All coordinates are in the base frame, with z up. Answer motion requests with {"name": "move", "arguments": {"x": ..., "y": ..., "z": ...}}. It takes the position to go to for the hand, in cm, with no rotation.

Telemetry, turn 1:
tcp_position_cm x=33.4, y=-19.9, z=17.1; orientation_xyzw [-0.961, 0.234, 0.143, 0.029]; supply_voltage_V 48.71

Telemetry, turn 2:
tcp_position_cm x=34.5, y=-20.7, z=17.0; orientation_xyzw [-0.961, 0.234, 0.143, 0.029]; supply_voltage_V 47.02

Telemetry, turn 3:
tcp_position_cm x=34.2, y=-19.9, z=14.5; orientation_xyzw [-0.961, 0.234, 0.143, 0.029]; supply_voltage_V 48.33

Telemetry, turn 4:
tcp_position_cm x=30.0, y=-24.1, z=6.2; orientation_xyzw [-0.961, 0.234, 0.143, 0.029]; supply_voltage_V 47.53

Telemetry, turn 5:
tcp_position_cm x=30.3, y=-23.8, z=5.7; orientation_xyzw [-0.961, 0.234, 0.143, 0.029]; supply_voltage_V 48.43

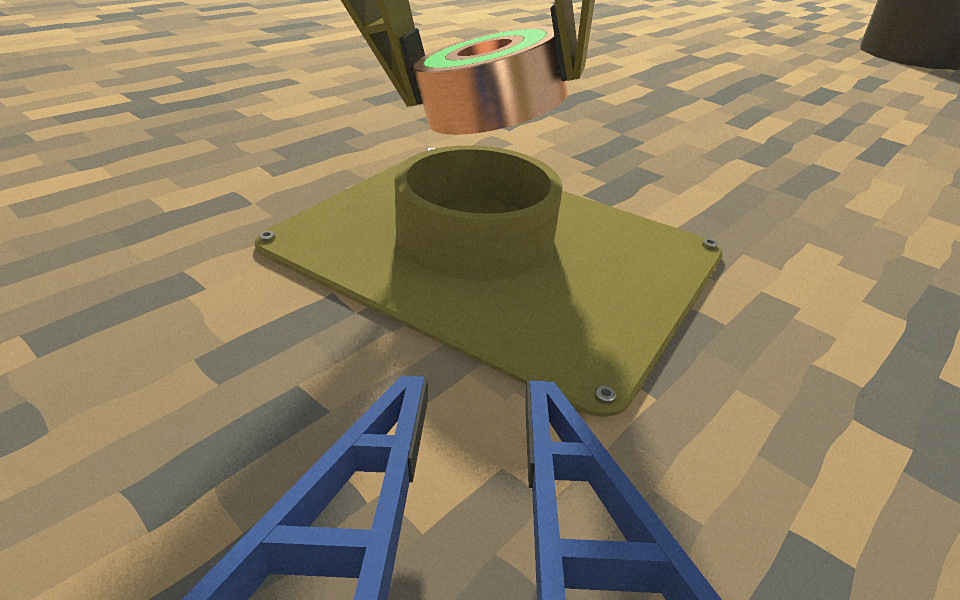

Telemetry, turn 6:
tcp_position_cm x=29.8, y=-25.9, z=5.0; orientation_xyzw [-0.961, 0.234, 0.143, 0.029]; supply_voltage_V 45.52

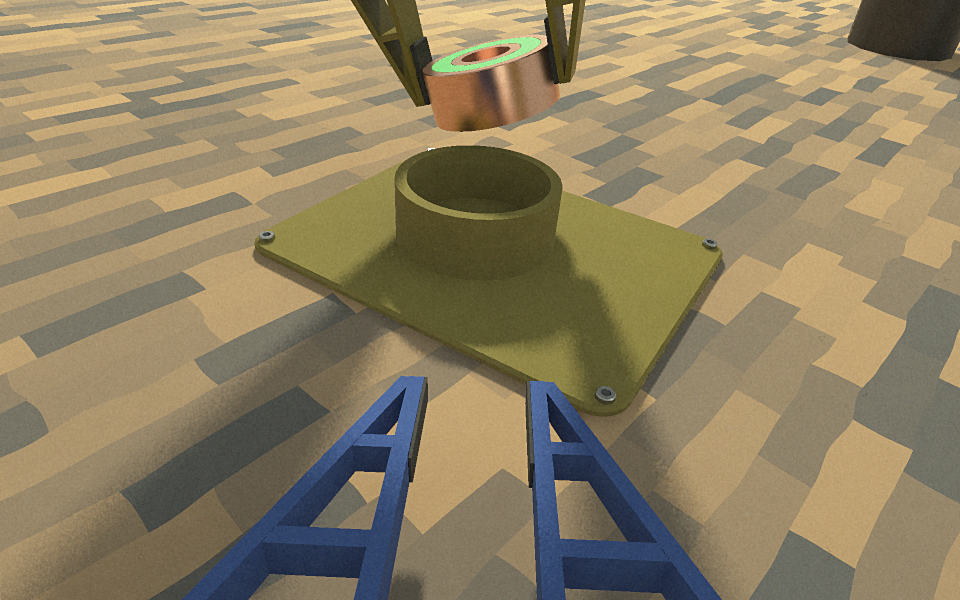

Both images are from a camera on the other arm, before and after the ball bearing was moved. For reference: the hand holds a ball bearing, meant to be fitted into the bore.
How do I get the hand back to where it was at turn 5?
{"name": "move", "arguments": {"x": 30.3, "y": -23.8, "z": 5.7}}
